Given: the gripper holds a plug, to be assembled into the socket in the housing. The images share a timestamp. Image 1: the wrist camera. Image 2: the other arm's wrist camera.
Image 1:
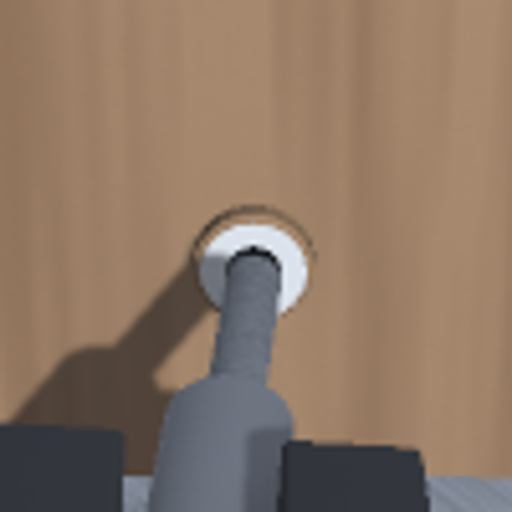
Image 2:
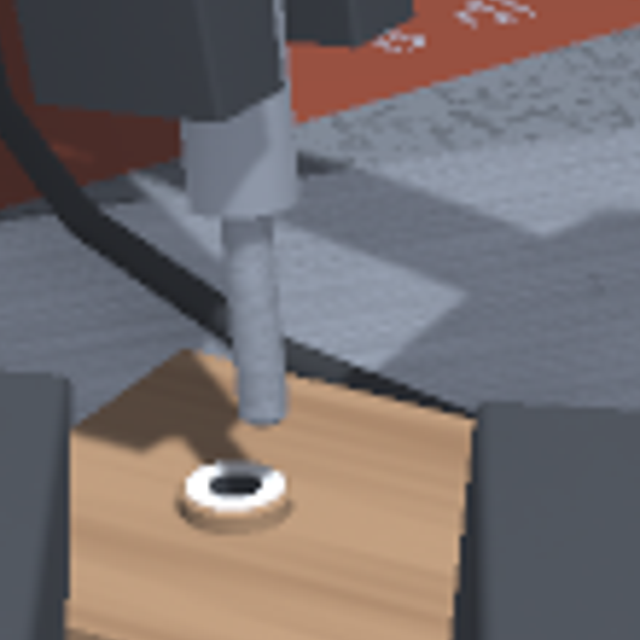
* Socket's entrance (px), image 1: [253, 271]
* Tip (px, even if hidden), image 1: [255, 274]
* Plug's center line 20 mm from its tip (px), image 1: [226, 446]
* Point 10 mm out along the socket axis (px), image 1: [251, 335]
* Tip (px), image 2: [264, 421]
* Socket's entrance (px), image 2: [234, 485]
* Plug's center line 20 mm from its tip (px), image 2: [241, 177]
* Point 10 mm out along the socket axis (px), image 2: [231, 374]
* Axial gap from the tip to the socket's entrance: 6.7 mm
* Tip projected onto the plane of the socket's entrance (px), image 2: [266, 495]
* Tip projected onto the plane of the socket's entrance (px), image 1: [256, 234]
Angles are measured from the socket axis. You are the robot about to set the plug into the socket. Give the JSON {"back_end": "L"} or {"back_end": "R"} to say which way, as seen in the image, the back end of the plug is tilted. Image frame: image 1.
{"back_end": "L"}
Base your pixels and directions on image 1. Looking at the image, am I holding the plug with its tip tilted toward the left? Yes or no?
No
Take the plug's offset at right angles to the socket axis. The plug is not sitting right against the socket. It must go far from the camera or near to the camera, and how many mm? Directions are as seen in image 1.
Far from the camera, by 3.2 mm.
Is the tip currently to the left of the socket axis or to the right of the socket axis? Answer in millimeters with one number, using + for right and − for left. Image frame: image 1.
+0.1
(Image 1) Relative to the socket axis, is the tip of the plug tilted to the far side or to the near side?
Near side
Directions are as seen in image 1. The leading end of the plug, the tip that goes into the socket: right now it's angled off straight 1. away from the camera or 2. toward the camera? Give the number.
2
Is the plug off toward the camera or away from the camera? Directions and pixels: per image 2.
toward the camera
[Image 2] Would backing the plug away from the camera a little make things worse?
No
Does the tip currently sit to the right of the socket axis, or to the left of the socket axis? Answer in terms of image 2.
Right
